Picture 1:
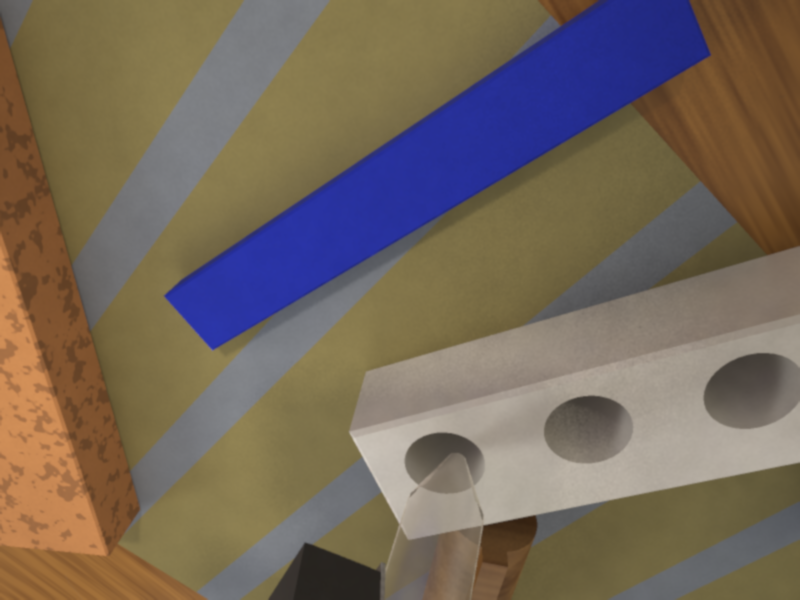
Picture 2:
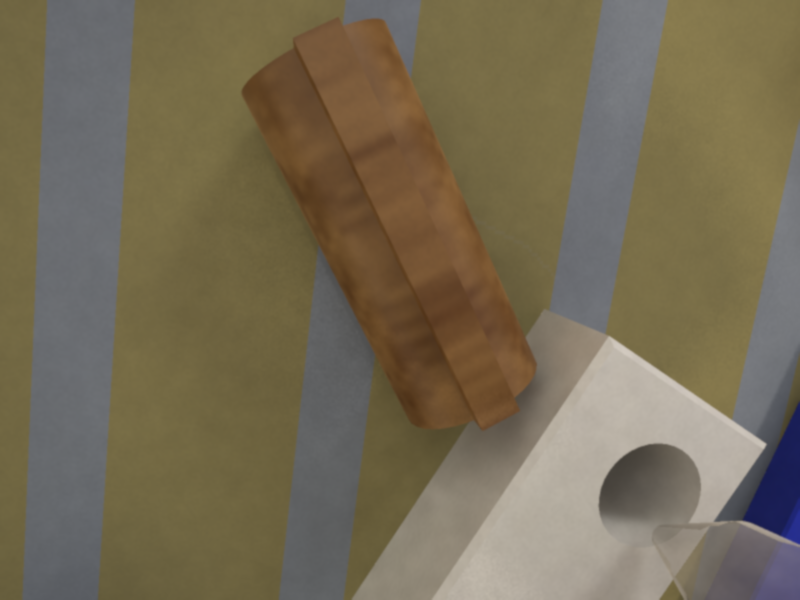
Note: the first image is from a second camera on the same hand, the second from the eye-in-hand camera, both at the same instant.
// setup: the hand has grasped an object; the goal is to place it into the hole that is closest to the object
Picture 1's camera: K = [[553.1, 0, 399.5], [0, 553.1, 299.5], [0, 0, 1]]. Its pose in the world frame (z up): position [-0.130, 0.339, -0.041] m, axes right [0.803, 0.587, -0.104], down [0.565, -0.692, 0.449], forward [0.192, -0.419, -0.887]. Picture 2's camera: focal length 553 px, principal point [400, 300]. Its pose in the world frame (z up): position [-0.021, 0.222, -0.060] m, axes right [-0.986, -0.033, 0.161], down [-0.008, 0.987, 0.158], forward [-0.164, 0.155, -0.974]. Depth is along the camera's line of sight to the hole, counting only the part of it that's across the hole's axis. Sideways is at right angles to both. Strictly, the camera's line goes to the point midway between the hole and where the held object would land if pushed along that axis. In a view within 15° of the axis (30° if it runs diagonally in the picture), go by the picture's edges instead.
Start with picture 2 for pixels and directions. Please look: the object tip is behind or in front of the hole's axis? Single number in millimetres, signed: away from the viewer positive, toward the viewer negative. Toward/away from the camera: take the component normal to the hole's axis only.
+3.8
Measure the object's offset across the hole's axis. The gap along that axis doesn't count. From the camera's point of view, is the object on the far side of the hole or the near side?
The far side
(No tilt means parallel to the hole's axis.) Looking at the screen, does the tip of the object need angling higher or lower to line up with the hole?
Higher
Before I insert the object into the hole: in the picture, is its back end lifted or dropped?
Lifted
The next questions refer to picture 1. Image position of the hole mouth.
[444, 464]
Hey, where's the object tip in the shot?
[457, 459]
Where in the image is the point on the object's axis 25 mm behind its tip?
[432, 563]
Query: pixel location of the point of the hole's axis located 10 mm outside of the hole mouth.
[443, 497]
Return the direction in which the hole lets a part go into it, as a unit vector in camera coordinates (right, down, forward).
[0.10, -0.45, 0.89]
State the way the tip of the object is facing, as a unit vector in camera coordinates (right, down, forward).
[0.26, -0.51, 0.82]
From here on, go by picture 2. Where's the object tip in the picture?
[662, 536]
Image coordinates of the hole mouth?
[650, 496]
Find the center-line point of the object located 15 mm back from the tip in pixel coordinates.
[740, 582]
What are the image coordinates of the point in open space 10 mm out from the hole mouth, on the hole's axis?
[691, 530]
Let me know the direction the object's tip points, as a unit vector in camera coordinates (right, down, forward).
[-0.24, 0.01, 0.97]
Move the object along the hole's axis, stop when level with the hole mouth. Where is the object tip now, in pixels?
[650, 525]
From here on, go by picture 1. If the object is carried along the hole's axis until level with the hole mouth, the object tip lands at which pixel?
[457, 449]
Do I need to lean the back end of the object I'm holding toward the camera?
Yes.
